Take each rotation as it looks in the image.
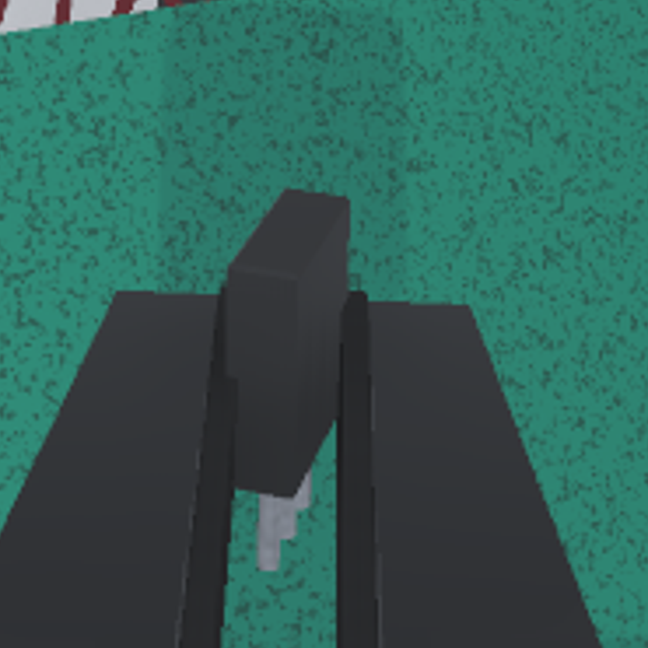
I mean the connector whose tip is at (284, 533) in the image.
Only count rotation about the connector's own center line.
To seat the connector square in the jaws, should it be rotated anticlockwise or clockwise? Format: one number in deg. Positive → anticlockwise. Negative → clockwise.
+16
